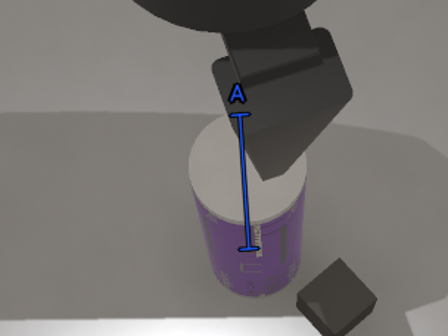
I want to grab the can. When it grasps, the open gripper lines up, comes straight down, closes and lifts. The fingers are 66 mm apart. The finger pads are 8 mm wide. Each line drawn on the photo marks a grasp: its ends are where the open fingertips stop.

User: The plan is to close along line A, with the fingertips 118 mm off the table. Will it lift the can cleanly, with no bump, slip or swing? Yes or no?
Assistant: Yes
